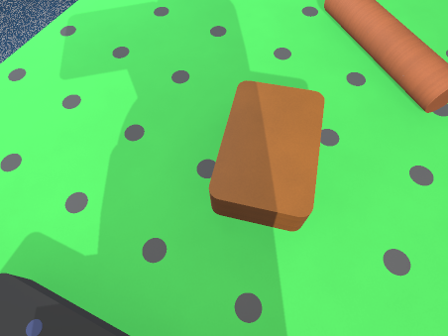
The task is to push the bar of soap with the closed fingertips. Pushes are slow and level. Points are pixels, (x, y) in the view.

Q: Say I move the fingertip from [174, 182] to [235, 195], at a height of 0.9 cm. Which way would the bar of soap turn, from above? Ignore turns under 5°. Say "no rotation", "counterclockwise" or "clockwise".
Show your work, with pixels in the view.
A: In the view, it goes mostly right.
The center of mass is at [268, 151].
The push's line passes below the center of mass.
Pushing right, below the center of mass, turns it counterclockwise.
Answer: counterclockwise
